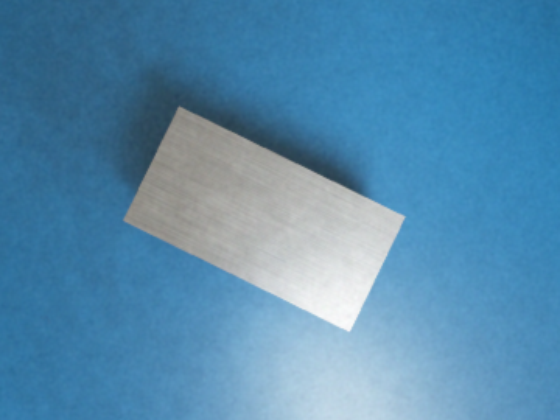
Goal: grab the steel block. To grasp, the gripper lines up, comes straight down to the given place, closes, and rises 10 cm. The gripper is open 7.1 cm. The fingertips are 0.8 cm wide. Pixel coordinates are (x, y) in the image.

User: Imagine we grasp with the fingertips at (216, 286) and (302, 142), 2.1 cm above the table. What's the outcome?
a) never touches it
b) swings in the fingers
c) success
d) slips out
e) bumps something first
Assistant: c
